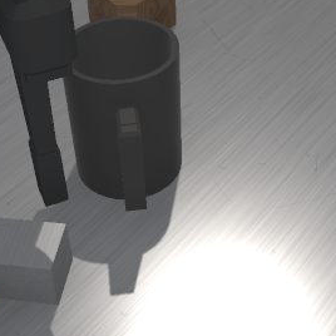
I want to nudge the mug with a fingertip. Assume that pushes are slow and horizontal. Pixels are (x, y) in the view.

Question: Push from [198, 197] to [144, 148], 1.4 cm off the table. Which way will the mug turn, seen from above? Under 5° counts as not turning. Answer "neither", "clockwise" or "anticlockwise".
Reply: anticlockwise
